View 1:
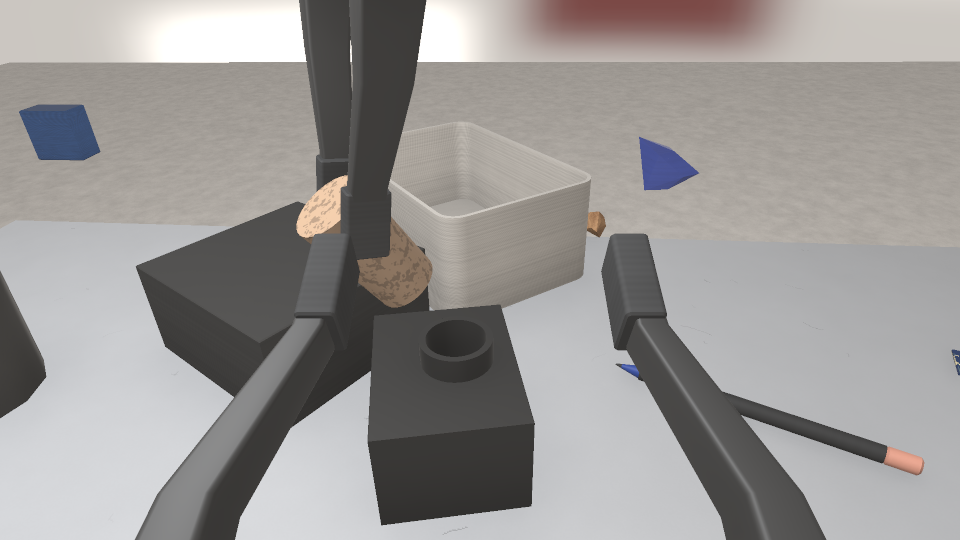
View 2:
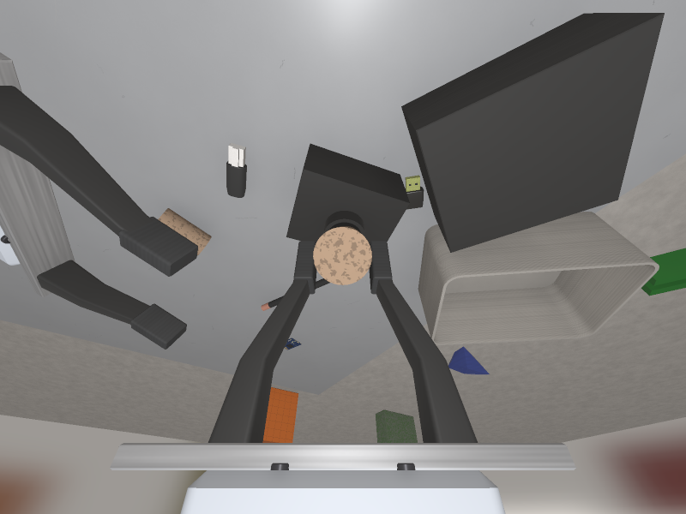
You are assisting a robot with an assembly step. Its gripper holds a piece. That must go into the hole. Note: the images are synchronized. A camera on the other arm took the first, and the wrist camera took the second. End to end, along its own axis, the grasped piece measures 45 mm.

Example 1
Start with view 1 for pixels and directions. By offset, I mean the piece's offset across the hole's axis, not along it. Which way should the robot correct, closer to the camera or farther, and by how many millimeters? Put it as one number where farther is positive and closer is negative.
+5.9 mm
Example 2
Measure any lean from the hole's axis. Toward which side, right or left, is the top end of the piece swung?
left
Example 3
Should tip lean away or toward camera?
toward
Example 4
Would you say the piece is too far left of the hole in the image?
Yes
